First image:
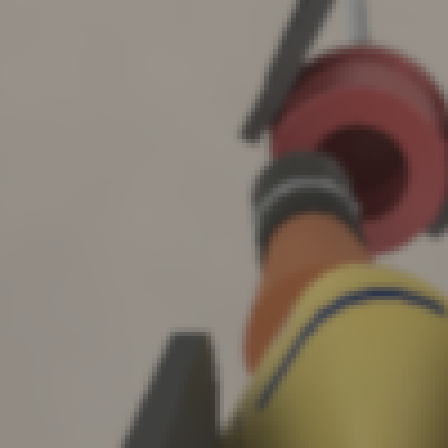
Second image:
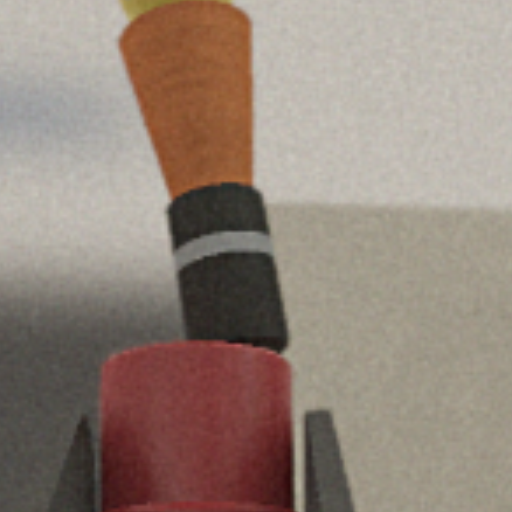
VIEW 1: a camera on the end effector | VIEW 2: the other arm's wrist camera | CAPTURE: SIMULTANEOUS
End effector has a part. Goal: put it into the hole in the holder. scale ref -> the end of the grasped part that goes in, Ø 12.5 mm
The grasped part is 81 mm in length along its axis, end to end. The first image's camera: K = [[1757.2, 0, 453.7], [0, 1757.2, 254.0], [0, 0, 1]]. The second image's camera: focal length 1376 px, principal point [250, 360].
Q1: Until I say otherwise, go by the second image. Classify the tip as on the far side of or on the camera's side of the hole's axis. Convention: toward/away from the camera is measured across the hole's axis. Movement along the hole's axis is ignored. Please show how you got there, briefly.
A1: The second image: tip at [240, 353], hole at [196, 366]
The first image: tip at [301, 196], hole at [358, 173]
Let g be the gap along the axis, d the offset away from the second image's camera, and s the offset to the right in the second image
s ≈ 5.2 mm
In the second image it looks 1.6 mm out along the axis: 0.97 g - 0.25 d = 1.6
In the first image it looks 3.5 mm out along the axis: 0.24 g + 0.9 d - 0.36 s = 3.5
Solving: g = 3.0 mm, d = 5.2 mm
So: Far side
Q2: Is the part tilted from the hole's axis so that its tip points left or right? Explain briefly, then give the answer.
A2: Tip at [240, 353]
30 mm back along its center line: [201, 131]
If it were straight, that would be at [237, 125]
The difference has a component of 35.6 px left
At about 7.84 px/mm, that's 35.6 / 7.84 = 4.5 mm
Its back end leans asin(4.5 / 30) = 9° that way, so its tip points right
So: Right
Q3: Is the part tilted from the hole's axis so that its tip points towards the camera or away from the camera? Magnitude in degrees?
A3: 2° towards
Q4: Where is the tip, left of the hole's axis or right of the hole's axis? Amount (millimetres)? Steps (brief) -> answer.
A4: Tip at [240, 353], hole at [196, 366]
Gap along the axis ≈ 2.9 mm
Pushed straight in, it lands at [240, 376]
Its miss has a component of 43.9 px right
Scale that way ≈ 8.38 px/mm
Offset = 43.9 / 8.38 = 5.2 mm
So: 5.2 mm right
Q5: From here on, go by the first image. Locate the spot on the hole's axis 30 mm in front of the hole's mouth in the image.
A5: [352, 239]
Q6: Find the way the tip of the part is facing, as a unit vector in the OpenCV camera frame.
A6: [-0.15, -0.37, 0.92]
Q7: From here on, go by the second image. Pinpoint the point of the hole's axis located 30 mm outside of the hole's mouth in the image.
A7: [195, 130]
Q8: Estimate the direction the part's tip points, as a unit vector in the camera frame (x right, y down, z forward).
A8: [0.17, 0.95, -0.28]
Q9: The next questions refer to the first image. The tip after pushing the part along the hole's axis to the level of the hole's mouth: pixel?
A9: [302, 190]
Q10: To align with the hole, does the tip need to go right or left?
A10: Right
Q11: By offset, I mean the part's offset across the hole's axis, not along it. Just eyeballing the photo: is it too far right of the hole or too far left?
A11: It's too far left.
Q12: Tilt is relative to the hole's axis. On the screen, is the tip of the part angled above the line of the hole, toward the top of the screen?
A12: Yes
